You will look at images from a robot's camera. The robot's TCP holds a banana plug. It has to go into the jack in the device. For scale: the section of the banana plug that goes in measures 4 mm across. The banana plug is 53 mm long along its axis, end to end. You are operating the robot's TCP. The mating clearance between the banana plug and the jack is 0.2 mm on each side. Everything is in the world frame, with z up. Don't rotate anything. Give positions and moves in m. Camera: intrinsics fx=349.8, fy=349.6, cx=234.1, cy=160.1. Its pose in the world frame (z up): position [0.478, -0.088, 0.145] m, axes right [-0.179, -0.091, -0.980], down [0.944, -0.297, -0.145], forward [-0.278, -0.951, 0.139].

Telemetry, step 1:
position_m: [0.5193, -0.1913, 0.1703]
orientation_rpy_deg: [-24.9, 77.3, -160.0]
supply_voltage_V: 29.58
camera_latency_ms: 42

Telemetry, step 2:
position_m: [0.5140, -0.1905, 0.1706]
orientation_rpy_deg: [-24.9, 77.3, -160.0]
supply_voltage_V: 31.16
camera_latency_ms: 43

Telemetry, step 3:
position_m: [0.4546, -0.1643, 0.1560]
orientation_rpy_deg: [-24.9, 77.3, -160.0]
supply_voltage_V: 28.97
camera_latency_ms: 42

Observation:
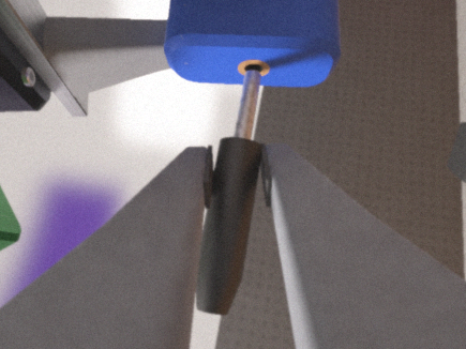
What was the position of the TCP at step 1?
[0.5193, -0.1913, 0.1703]

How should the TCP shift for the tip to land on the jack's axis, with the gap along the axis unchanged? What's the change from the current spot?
[0.0000, -0.0002, 0.0000]
